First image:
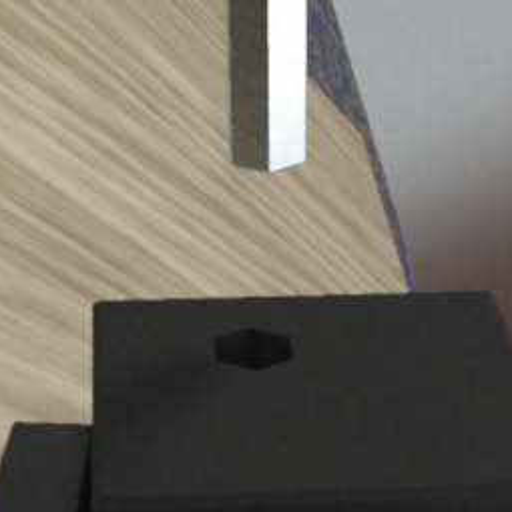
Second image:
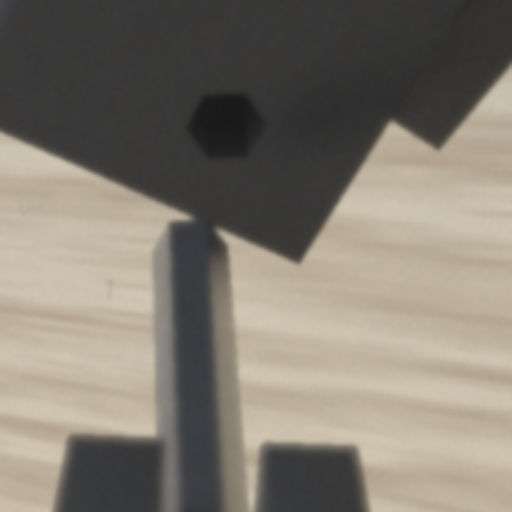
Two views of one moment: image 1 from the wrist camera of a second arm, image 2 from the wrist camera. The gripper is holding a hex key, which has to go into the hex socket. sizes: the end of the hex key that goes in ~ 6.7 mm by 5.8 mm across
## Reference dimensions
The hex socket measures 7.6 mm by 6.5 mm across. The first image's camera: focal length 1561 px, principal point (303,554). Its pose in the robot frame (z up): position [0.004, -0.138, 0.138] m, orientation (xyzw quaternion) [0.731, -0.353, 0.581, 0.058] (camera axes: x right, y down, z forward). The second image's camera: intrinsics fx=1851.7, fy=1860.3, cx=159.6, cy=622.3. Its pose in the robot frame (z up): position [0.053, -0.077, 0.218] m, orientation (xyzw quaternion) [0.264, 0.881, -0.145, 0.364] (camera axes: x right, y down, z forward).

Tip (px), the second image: (190,246)
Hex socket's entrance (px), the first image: (253,348)
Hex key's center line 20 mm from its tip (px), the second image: (196,379)
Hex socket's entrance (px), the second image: (225,126)
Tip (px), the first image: (266,158)
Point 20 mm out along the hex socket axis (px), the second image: (226,245)
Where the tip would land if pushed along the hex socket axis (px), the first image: (264,323)

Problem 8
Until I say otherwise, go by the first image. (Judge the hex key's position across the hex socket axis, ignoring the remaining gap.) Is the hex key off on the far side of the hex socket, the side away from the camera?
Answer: Yes

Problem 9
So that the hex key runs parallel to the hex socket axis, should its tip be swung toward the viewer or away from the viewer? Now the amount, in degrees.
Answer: 2.2° toward

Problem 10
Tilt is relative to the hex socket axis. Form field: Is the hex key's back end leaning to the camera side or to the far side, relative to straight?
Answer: The back end leans 2.2° to the camera side.
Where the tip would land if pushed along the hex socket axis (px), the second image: (192,158)
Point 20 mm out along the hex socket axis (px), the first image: (255,116)
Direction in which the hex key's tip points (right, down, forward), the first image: [-0.01, 0.79, 0.62]

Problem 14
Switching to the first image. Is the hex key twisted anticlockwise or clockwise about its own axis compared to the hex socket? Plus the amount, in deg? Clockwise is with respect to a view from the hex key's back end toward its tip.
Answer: 0.9° anticlockwise

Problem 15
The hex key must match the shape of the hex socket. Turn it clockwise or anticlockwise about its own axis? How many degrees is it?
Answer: 0.9° clockwise

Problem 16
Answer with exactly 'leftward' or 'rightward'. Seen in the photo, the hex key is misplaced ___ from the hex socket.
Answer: rightward

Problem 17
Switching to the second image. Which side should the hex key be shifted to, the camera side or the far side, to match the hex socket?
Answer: The camera side, 3 mm.

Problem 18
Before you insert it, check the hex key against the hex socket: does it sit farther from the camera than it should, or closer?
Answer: Farther
